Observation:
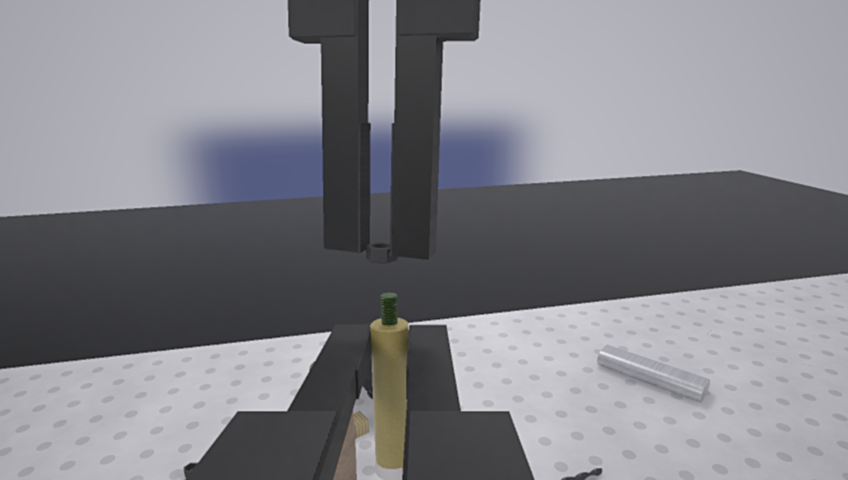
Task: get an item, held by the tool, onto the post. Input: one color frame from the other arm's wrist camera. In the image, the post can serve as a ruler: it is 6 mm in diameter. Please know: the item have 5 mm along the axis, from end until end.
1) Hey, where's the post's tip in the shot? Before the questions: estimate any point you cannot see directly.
[388, 295]

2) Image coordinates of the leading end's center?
[381, 259]

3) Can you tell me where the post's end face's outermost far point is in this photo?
[388, 292]

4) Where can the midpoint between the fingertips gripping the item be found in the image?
[379, 251]

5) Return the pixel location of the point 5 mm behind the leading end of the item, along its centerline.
[381, 246]

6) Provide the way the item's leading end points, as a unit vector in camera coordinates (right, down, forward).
[-0.03, 0.97, 0.23]

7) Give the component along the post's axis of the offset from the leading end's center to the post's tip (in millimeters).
12 mm

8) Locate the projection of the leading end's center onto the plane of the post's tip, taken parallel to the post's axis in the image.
[382, 291]

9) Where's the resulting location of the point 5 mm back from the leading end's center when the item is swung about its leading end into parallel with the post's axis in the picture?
[381, 246]

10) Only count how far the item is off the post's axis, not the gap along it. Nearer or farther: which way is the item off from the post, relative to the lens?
Farther

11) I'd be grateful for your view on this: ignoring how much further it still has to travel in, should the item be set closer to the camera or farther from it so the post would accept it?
closer

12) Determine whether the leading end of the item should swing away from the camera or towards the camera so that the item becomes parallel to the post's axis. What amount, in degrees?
Towards, 0.9°
